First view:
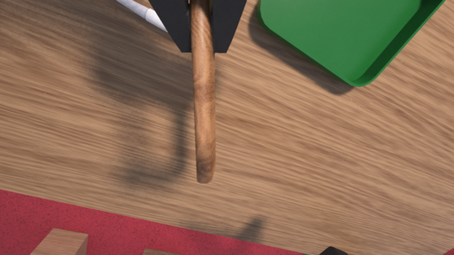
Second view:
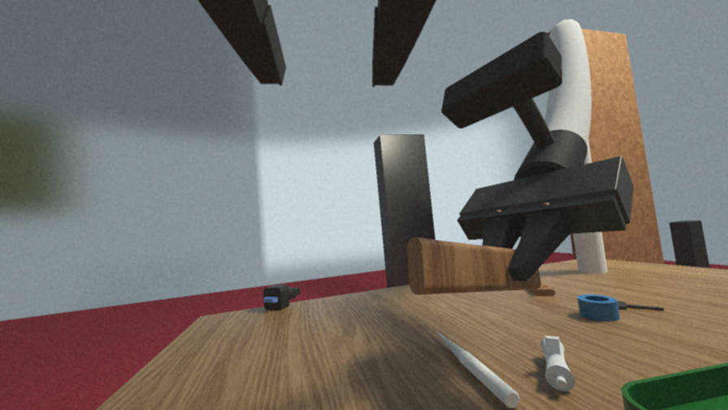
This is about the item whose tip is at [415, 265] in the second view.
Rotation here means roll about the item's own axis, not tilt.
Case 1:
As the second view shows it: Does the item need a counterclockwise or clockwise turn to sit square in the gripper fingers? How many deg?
4° clockwise

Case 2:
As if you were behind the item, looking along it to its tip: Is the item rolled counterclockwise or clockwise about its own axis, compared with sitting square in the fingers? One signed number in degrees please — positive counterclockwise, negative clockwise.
-4
